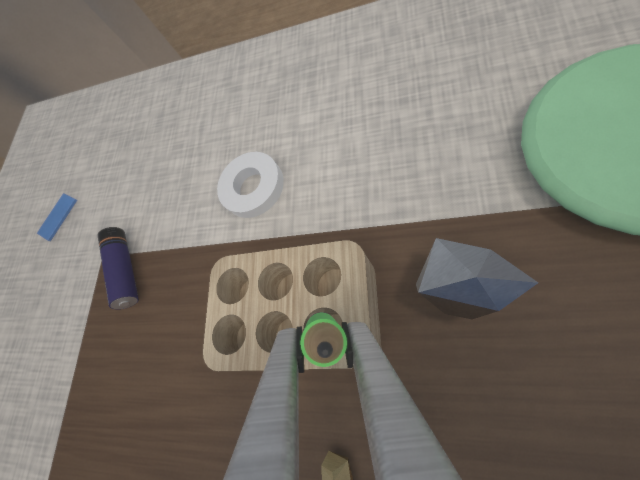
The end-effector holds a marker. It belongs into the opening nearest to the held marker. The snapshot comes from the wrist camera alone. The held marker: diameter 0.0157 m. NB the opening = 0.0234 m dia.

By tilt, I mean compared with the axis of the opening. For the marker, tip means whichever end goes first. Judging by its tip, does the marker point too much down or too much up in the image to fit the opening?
up
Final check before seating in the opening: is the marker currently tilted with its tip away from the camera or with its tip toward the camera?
It is tilted with its tip 20.8° away from the camera.
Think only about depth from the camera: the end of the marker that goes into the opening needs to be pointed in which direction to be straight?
Toward the camera
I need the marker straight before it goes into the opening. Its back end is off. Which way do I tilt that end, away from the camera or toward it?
Away from the camera.
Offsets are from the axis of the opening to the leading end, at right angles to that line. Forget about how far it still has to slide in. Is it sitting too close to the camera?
Yes
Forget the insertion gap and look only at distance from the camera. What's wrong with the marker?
Too close to the camera.
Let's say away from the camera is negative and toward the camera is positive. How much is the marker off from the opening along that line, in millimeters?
+1.2 mm
